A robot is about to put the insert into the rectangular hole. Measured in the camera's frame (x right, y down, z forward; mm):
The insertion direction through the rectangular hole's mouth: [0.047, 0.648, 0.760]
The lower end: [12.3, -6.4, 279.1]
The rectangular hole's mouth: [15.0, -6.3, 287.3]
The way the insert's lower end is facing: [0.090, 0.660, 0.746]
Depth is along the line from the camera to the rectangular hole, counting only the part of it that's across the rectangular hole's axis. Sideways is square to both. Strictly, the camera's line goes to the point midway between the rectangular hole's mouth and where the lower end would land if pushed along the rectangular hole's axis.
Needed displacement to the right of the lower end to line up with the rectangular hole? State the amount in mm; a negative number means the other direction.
2.2
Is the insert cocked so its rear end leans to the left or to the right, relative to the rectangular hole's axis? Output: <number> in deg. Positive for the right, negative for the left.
-2.5
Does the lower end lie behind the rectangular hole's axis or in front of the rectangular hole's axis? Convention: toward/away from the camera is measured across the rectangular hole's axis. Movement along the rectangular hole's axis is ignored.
in front
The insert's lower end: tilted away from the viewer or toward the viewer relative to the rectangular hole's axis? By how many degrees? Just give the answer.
toward, 1.0 deg
